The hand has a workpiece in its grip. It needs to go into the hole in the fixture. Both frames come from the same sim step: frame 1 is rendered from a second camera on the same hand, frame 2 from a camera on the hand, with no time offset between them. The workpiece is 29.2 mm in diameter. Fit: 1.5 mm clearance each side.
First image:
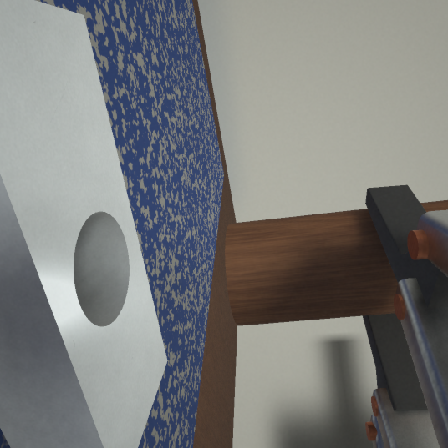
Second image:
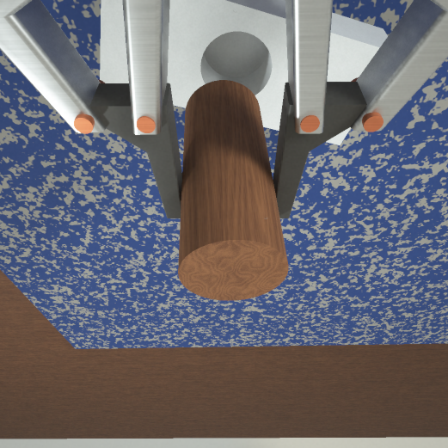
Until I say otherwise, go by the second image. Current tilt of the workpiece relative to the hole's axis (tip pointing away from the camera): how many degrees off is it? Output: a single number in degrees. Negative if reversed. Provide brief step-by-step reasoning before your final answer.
If it were straight, the workpiece would be seen about 33° from end-on
It's seen about 33° from end-on
Its back end leans 33 - 33 = 0°
Final answer: 0
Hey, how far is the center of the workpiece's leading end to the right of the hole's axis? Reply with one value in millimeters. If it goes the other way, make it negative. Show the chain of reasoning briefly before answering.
Tip at (222, 115), hole at (236, 68)
Gap along the axis ≈ 36.3 mm
Pushed straight in, it lands at (223, 69)
Its miss has a component of 13.0 px to the left
Scale that way ≈ 2.21 px/mm
Offset = 13.0 / 2.21 = 5.9 mm
Final answer: -5.9
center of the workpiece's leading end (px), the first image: (235, 273)
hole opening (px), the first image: (105, 267)
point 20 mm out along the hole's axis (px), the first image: (174, 263)
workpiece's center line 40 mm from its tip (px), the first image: (376, 260)
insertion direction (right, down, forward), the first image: [-1.00, 0.07, 0.06]
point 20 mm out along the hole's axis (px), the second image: (236, 92)
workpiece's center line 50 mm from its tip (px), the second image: (229, 209)
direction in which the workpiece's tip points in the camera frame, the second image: [-0.04, -0.77, 0.63]
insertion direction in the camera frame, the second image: [0.01, -0.78, 0.63]
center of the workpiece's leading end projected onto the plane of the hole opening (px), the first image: (112, 281)
